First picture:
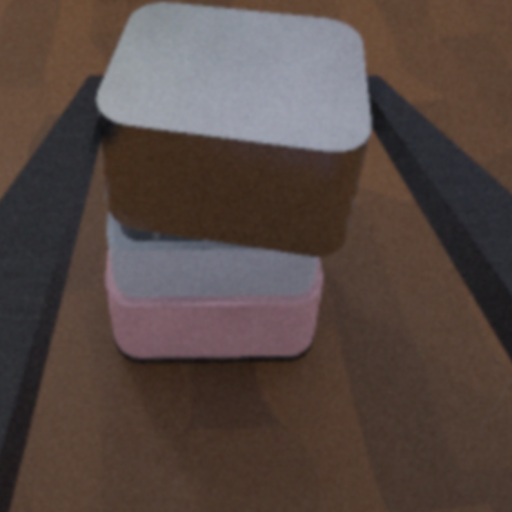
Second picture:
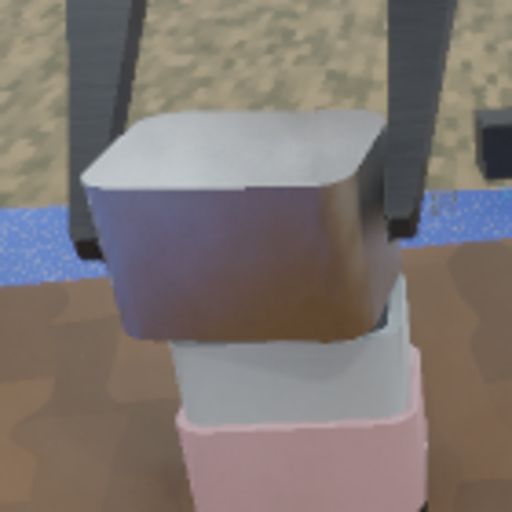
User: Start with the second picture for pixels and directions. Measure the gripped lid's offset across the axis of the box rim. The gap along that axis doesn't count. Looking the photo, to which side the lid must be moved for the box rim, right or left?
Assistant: Right

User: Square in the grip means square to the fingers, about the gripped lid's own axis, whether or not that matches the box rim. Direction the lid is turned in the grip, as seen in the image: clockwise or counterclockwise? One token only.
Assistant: clockwise

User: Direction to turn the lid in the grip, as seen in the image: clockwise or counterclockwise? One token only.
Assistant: counterclockwise

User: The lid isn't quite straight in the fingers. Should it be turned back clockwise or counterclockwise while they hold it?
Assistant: It should be turned back counterclockwise, 10 degrees.

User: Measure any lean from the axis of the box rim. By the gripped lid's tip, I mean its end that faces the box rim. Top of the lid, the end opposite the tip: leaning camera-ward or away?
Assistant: Camera-ward

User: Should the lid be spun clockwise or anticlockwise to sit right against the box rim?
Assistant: anticlockwise

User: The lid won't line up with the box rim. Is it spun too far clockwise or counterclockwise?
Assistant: It's spun 10° too far clockwise.

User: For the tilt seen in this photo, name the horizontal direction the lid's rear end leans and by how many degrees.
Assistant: Left, 2°

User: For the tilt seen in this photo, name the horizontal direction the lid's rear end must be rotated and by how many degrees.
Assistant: Right, 2°
